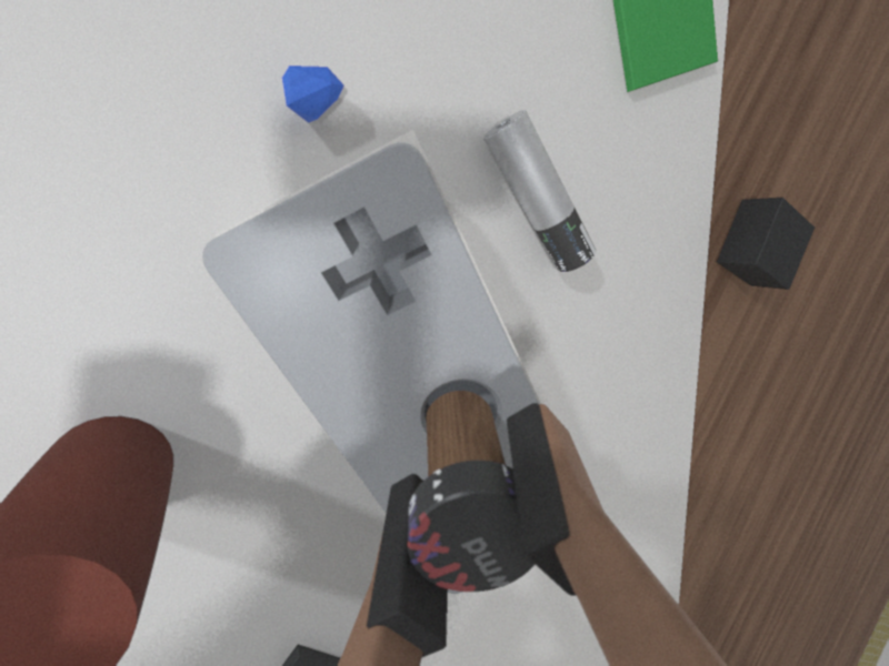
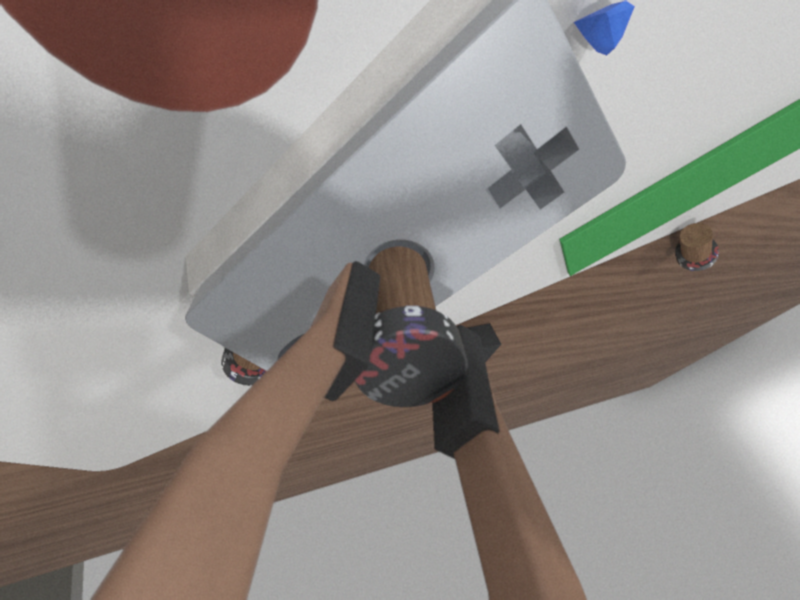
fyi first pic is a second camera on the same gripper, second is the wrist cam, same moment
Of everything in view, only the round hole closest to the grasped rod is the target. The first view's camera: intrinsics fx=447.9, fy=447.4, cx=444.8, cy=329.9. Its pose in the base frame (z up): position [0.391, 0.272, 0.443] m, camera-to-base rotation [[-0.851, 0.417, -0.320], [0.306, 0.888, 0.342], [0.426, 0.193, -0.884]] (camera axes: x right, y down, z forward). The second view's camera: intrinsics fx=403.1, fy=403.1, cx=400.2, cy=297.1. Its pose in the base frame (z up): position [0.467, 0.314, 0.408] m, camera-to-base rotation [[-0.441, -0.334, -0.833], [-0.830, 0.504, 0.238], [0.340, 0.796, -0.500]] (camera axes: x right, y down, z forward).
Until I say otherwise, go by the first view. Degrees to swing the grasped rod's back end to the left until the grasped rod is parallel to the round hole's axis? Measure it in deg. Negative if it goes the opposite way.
-1
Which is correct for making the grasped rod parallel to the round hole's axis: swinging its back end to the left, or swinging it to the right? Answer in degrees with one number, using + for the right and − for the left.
+1
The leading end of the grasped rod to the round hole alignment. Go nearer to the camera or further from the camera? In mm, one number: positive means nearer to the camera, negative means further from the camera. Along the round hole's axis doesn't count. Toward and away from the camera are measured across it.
0
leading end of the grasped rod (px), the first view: [459, 419]
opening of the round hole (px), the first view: [461, 415]
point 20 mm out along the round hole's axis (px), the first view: [469, 458]
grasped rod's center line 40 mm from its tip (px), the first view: [475, 524]
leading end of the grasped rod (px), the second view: [397, 271]
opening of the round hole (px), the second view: [398, 270]
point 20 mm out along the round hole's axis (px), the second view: [404, 308]
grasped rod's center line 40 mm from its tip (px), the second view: [408, 357]
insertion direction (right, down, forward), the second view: [-0.08, -0.63, 0.78]
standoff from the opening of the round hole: 1 mm
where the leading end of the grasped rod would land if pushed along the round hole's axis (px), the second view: [397, 269]
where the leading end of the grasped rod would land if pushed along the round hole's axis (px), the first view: [458, 416]
